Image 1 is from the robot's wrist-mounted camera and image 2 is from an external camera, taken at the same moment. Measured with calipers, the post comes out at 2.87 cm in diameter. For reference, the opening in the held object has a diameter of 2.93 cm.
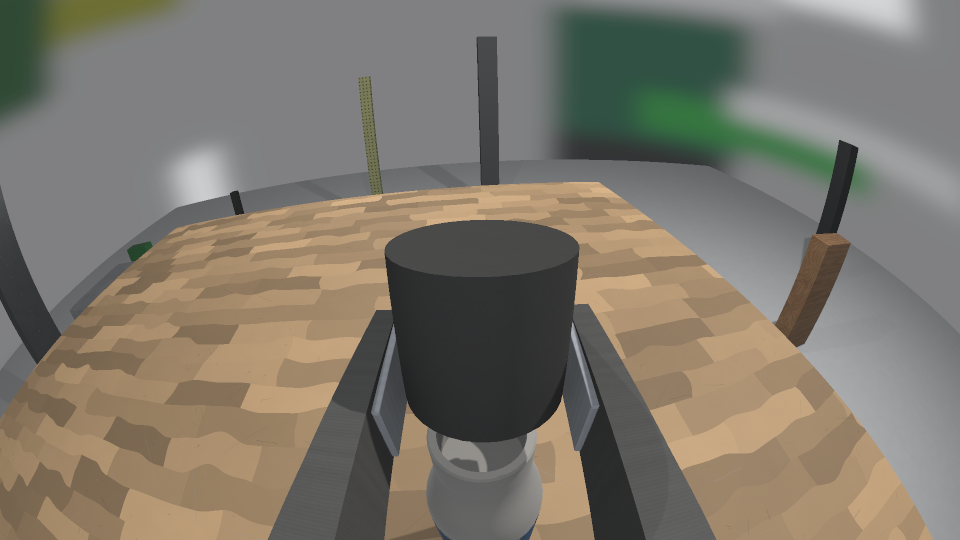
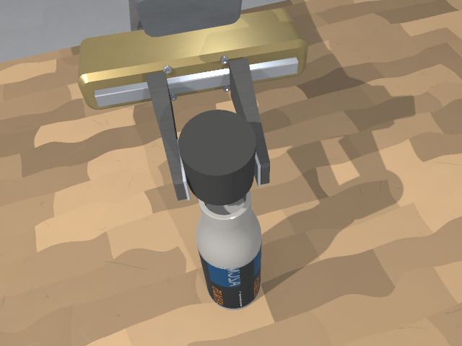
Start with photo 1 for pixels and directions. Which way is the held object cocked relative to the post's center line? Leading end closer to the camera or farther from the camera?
closer

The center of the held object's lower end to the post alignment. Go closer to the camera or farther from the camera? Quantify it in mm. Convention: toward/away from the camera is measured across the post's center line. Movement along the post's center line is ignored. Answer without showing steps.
0 mm

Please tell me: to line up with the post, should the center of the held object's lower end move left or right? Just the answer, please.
left

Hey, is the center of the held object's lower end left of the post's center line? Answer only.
no
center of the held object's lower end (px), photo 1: (484, 384)
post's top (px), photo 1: (481, 432)
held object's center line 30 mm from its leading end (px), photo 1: (481, 251)
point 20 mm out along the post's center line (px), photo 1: (479, 383)
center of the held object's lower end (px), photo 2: (220, 174)
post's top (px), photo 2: (224, 196)
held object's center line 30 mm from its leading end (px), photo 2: (217, 143)
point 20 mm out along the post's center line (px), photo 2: (222, 174)
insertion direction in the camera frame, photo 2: [0.05, 0.61, 0.79]
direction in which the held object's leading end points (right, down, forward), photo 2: [0.02, 0.47, 0.88]
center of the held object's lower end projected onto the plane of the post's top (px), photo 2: (222, 196)
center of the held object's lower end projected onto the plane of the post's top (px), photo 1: (485, 432)

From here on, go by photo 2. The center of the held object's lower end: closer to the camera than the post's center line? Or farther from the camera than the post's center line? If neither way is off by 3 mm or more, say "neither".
neither
